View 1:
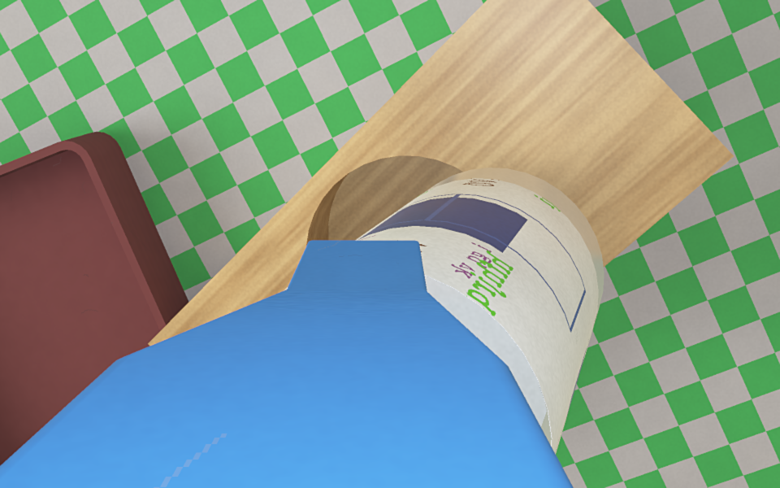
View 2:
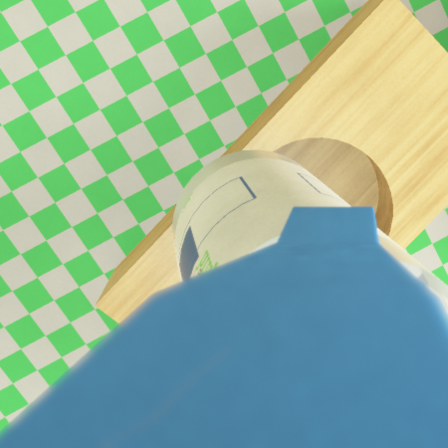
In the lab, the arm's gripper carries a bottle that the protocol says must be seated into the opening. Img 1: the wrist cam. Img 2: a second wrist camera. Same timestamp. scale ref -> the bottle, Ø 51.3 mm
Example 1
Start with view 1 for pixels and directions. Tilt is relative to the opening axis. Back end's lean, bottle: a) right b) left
b
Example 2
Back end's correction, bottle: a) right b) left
a
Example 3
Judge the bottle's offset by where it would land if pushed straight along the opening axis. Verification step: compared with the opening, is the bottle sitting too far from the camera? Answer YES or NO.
NO
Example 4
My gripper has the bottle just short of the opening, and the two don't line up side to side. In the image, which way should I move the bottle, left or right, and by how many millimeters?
Left, 22 mm
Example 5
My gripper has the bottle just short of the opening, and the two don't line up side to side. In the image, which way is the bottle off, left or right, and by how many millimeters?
Right, 22 mm
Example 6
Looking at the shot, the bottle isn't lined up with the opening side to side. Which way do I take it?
Left
